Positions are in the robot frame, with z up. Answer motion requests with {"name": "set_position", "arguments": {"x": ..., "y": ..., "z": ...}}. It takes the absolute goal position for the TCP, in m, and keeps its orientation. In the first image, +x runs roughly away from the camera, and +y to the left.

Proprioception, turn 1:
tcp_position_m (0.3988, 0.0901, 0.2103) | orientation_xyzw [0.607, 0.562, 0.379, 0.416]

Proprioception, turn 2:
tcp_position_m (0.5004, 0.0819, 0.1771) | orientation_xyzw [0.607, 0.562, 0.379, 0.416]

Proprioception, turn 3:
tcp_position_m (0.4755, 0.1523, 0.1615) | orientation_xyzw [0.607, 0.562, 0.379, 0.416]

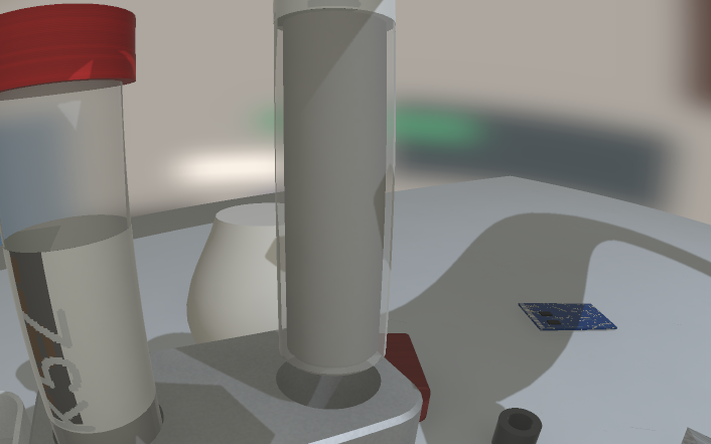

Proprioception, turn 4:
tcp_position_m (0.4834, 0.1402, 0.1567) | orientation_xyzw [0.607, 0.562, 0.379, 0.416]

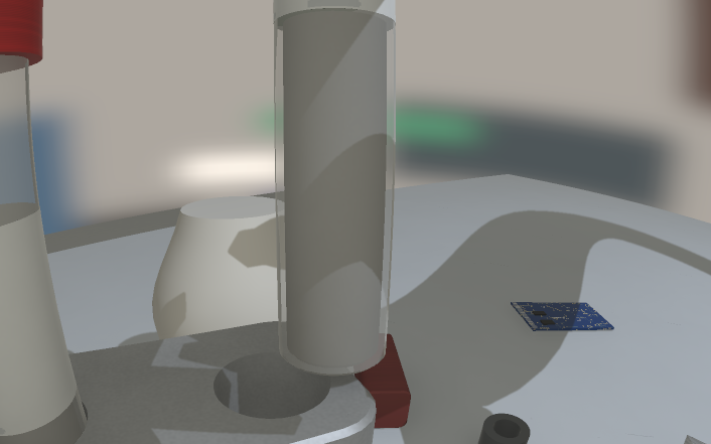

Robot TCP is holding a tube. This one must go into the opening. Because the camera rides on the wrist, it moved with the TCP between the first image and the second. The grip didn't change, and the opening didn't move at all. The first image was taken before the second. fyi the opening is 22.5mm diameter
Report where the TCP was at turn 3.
(0.4755, 0.1523, 0.1615)
